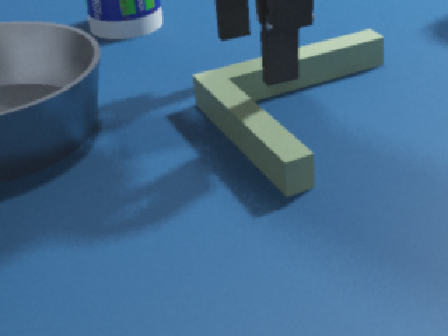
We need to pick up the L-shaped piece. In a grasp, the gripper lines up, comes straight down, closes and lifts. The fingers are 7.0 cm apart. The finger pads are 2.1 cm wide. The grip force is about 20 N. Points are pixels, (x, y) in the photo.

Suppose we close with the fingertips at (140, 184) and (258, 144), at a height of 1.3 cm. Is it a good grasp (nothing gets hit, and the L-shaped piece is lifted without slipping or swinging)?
No.
